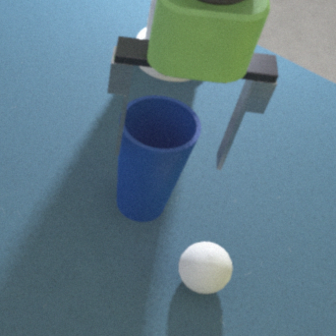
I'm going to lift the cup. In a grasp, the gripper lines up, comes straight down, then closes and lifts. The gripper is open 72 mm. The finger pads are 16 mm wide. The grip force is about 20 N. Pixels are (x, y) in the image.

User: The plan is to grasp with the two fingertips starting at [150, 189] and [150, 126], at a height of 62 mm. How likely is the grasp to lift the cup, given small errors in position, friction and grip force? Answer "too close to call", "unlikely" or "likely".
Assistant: likely
